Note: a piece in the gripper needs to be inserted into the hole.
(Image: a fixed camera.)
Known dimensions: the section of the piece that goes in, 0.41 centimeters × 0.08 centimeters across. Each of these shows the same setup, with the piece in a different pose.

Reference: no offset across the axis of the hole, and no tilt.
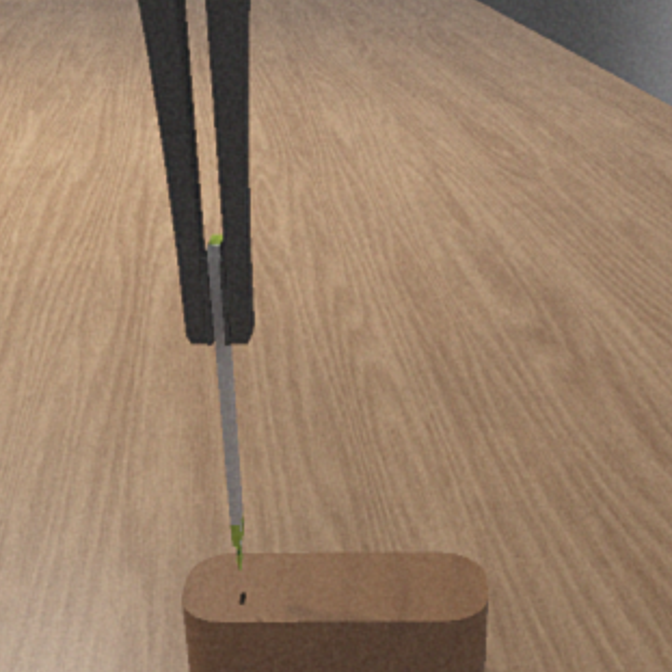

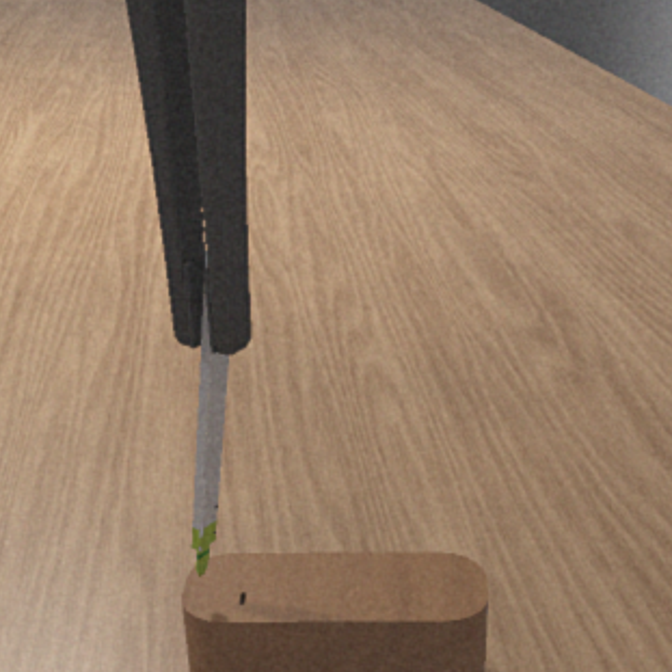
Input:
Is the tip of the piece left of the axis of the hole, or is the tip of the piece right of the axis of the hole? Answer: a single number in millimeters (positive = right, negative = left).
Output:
-8.2

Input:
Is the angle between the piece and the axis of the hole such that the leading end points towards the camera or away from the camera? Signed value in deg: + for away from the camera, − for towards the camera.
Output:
0

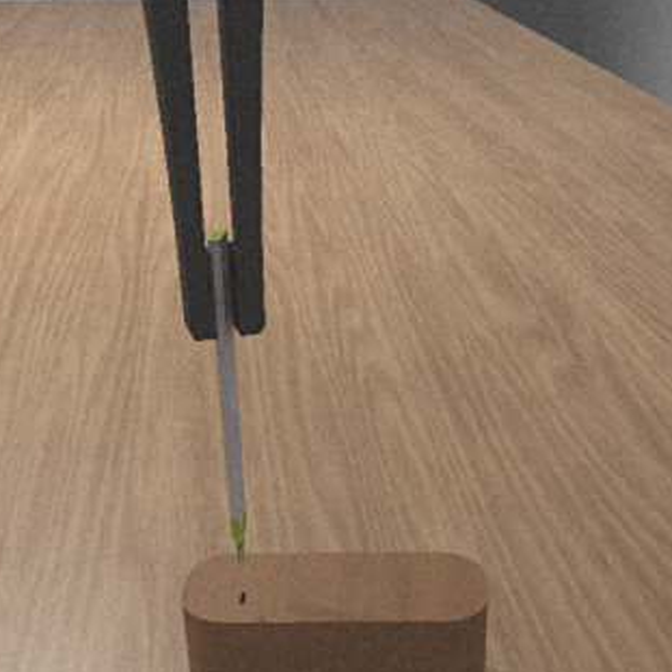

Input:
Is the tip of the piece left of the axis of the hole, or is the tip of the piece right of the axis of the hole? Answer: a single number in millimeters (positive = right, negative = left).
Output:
0.3

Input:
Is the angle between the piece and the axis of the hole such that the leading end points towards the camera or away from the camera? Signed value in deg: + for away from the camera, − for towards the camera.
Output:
-1

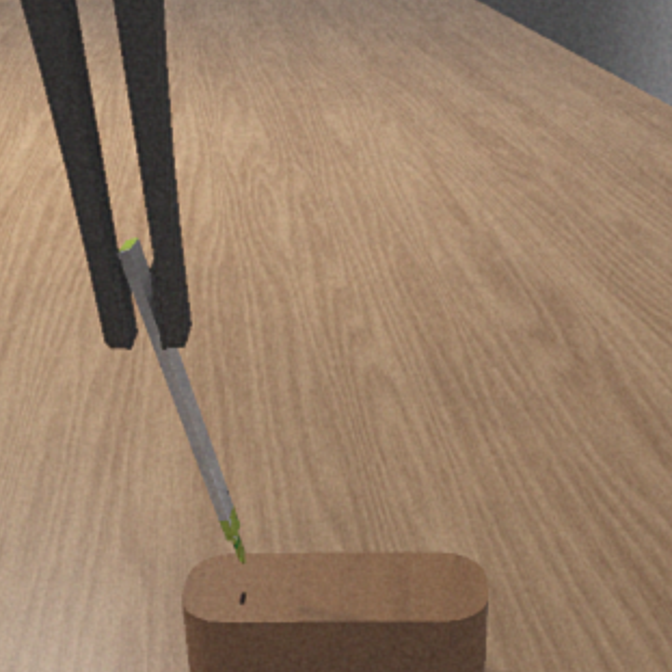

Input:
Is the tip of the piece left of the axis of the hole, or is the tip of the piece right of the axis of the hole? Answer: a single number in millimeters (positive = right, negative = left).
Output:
0.9

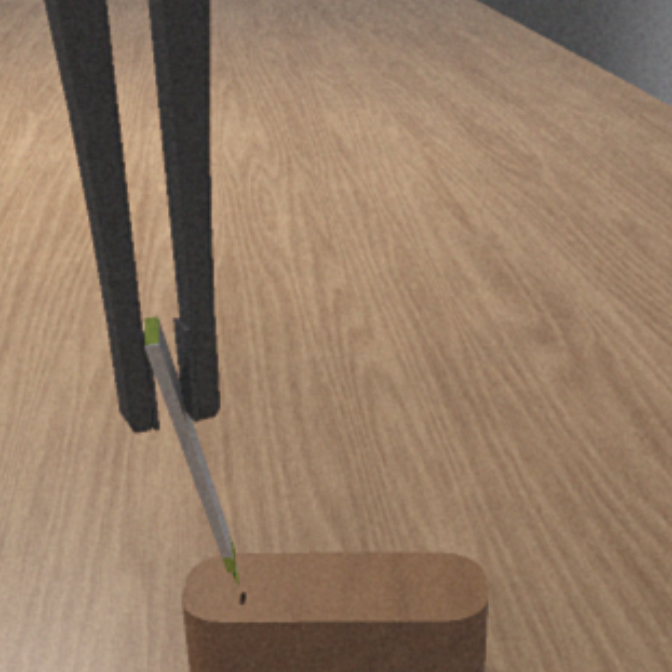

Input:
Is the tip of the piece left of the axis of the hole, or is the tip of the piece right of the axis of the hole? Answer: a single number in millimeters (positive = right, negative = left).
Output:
-0.7

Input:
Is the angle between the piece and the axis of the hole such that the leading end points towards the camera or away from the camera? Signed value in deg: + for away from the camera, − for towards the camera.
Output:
21

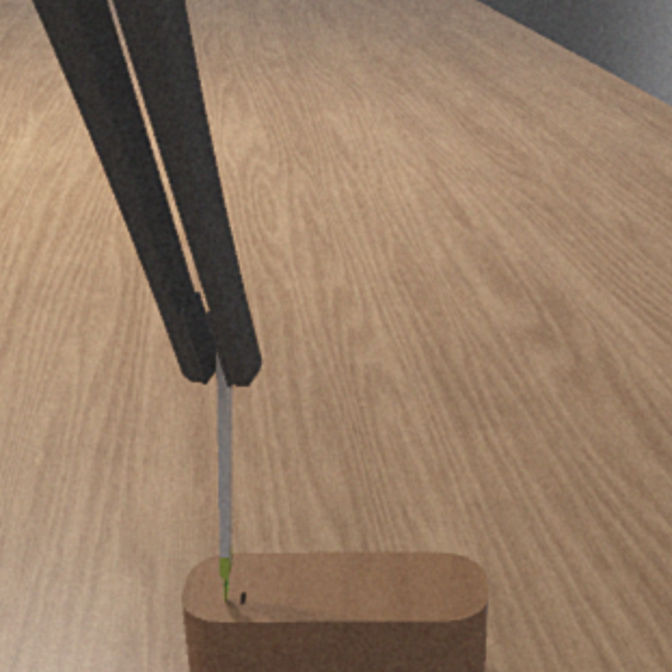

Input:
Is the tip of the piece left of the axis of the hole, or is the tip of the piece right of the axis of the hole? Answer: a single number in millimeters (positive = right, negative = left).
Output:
-3.5

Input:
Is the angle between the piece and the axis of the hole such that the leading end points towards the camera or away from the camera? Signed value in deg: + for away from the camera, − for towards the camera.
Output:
0

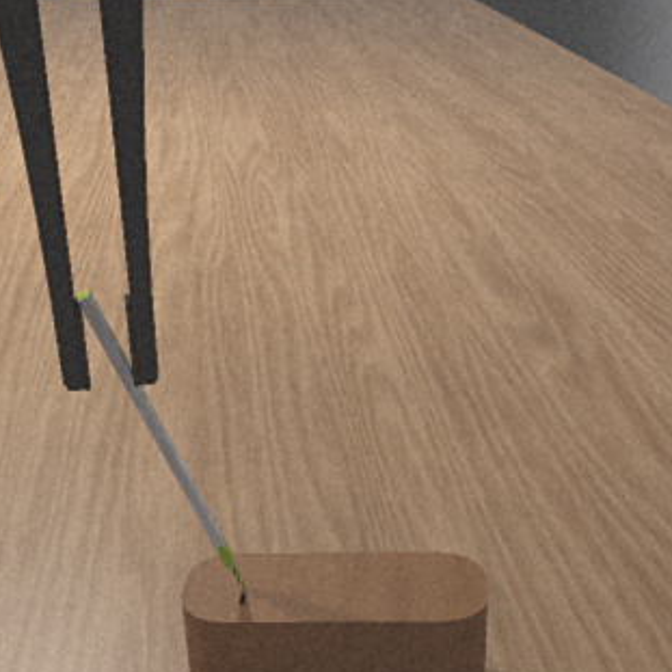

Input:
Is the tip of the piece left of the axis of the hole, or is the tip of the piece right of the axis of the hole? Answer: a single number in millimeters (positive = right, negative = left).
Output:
0.5

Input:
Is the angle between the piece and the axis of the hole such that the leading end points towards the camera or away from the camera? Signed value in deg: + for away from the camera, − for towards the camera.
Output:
-5

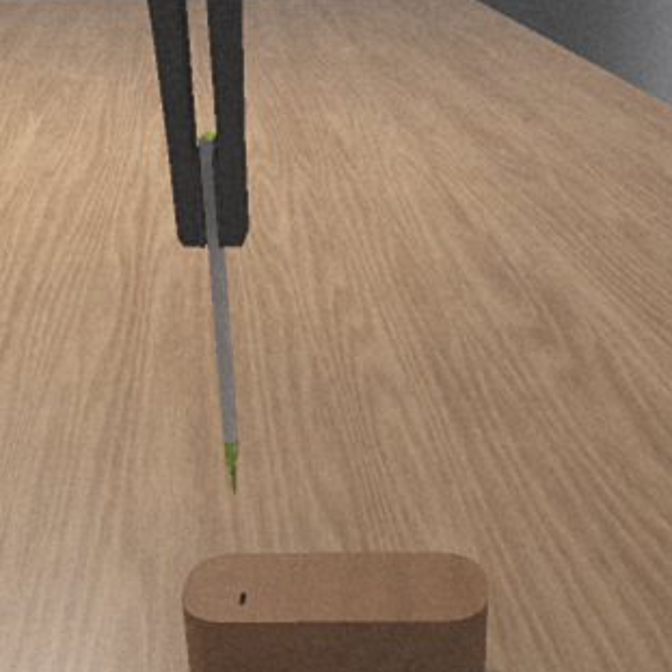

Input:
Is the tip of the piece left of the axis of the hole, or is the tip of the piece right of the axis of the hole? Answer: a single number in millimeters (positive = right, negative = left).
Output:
0.0

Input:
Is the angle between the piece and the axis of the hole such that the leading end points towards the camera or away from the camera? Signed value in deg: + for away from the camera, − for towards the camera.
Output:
0
